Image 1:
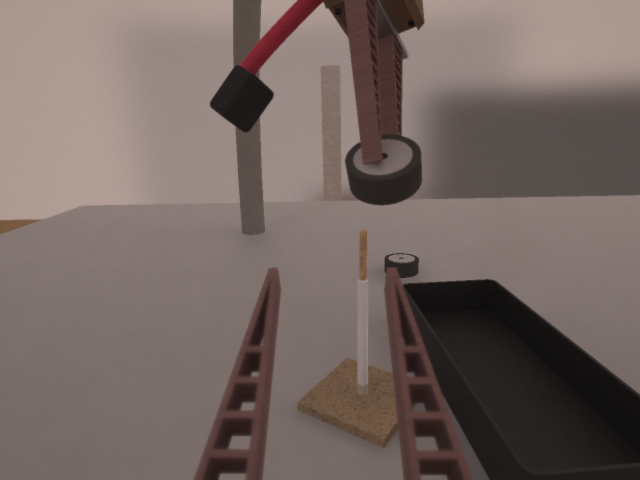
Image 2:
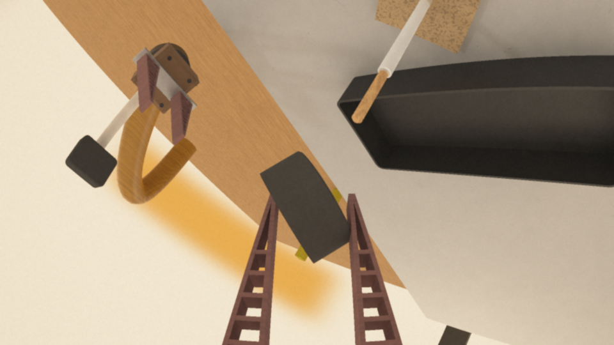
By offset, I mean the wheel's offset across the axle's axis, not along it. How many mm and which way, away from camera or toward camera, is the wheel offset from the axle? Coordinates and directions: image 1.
4.2 mm toward the camera.
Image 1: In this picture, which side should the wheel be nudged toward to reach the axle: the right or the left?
It should be nudged toward the left.
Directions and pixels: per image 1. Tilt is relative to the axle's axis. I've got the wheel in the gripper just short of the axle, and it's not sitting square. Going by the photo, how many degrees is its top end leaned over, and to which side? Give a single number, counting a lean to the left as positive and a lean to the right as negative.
6°
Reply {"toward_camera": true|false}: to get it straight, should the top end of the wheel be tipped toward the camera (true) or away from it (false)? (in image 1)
{"toward_camera": false}
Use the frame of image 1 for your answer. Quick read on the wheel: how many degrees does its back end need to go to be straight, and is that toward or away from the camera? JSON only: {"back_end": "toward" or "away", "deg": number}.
{"back_end": "away", "deg": 31}
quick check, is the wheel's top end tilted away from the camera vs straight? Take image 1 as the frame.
no
